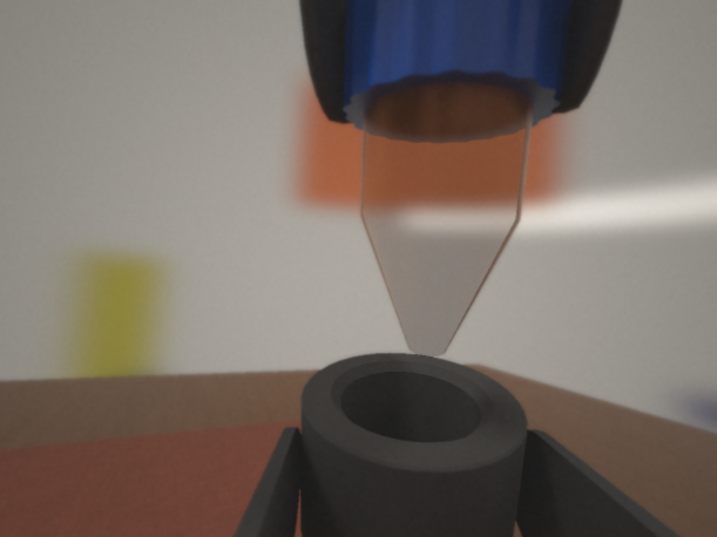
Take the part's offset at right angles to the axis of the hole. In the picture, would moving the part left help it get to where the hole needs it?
Yes

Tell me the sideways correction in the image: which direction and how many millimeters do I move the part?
Left, 3 mm

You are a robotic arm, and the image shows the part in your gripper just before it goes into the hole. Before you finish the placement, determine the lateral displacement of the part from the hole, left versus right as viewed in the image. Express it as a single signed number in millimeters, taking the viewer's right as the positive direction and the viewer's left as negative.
+3 mm

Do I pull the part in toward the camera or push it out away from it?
Push it out away from the camera, 6 mm.

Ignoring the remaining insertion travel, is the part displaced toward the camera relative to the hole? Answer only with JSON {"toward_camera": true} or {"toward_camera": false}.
{"toward_camera": true}
